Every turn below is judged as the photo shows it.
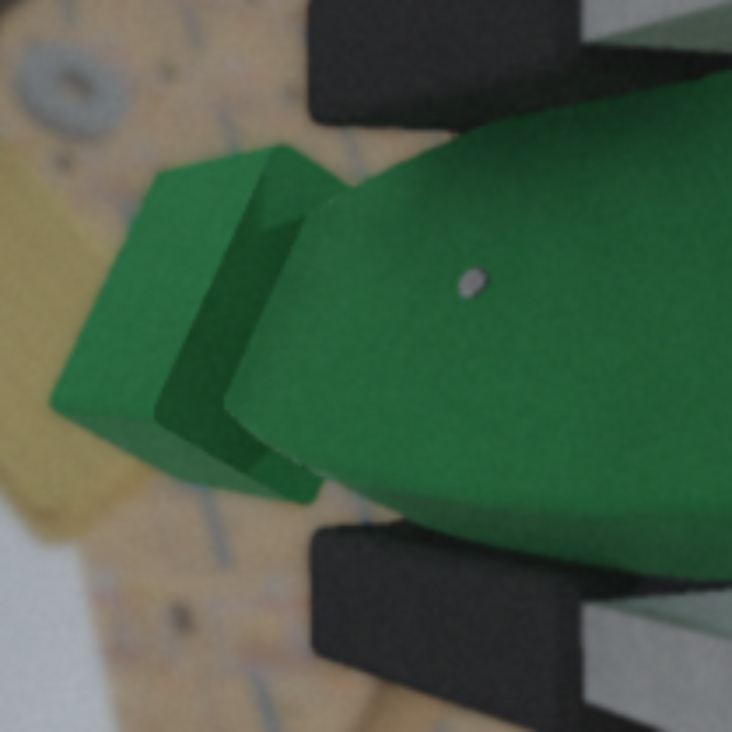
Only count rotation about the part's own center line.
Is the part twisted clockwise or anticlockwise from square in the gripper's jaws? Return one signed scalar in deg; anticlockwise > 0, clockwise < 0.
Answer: -28
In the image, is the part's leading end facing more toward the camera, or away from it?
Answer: away
